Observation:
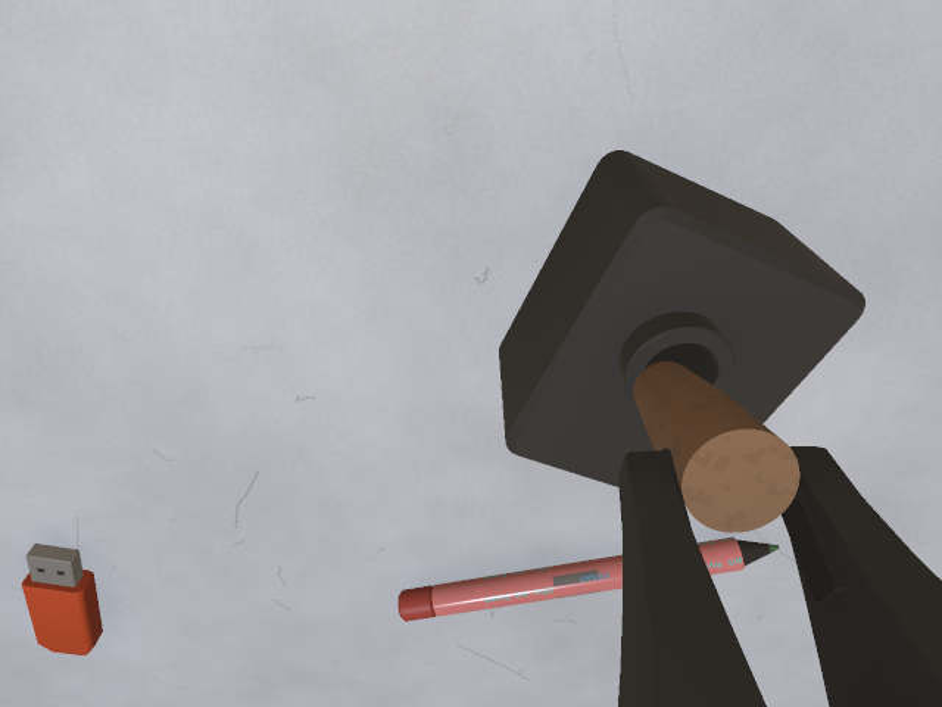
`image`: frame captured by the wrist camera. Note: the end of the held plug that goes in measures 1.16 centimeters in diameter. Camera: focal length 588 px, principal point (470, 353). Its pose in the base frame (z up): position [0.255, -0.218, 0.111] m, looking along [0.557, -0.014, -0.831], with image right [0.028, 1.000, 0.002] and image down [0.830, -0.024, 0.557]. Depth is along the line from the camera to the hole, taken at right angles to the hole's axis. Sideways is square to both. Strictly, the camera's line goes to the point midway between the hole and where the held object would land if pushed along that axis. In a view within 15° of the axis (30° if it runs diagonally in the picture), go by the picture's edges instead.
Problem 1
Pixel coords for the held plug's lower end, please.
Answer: (663, 390)
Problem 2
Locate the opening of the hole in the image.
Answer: (680, 374)
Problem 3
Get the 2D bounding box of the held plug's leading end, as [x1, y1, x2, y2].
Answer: [633, 361, 694, 418]
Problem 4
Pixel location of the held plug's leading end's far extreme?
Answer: (676, 414)
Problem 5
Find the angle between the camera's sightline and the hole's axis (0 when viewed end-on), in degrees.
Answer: 40 deg
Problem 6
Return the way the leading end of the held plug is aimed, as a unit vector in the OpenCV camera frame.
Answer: [0.02, -0.29, 0.96]
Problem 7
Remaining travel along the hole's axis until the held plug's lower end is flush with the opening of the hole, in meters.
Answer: 0.0038 m
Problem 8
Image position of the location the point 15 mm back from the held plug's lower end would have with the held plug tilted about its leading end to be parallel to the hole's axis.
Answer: (695, 460)
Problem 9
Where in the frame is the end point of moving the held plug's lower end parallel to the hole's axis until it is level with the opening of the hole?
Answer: (657, 375)
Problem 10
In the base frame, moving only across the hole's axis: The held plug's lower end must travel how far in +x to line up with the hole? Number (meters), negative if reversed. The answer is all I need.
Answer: 0.0000
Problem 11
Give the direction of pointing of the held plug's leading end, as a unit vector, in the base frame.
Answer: [0.29, 0.02, -0.96]
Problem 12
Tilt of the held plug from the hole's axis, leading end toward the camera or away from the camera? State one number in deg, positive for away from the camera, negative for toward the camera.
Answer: 16
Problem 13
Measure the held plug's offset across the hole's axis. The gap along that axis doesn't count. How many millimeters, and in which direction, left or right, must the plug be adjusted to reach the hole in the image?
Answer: 3.2 mm, right
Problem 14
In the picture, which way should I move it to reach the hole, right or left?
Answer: right
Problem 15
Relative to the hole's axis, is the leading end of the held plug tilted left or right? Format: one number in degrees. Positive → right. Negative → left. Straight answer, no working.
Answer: -7
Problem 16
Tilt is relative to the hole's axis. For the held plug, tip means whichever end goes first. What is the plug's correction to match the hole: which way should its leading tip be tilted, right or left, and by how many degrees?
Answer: Right, 7 degrees
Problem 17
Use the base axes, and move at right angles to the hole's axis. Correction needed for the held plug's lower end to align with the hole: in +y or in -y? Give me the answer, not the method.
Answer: +y
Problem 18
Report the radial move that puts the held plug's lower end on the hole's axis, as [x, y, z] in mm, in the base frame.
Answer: [0.0, 3.6, 0.0]
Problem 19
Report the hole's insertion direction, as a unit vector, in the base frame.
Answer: [0.00, 0.00, -1.00]
